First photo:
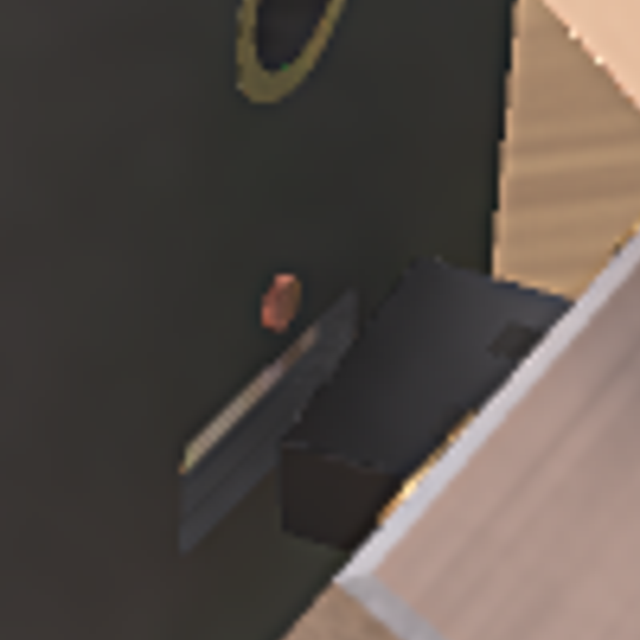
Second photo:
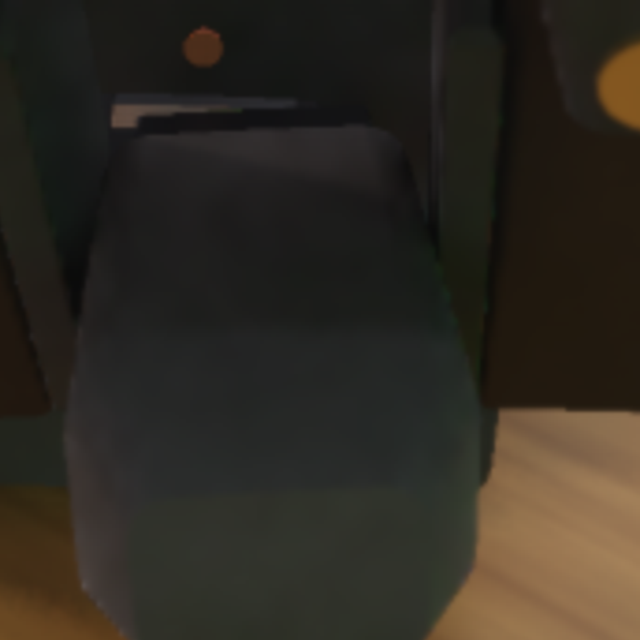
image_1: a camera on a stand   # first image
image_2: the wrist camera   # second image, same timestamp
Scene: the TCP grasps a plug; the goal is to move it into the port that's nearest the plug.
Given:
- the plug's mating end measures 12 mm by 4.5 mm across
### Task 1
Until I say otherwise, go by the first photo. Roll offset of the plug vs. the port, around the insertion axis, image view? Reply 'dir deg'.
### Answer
ccw 4.4
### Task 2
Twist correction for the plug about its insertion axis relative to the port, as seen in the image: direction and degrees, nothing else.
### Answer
clockwise 4.4°
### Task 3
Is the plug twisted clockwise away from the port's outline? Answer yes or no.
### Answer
No
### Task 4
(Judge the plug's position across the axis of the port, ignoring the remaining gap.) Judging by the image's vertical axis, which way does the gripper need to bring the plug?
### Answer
Down
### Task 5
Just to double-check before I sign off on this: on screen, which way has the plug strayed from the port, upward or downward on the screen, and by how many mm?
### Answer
Upward, 2.0 mm
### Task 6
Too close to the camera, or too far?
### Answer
Too far.
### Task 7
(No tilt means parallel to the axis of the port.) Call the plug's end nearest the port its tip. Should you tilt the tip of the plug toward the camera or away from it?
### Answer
away
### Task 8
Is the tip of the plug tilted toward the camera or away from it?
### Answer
toward
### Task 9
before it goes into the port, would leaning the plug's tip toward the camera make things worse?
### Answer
yes
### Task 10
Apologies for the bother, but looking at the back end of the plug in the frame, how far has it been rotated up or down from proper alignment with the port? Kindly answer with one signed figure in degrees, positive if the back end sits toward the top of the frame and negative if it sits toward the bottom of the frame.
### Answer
+4.5°
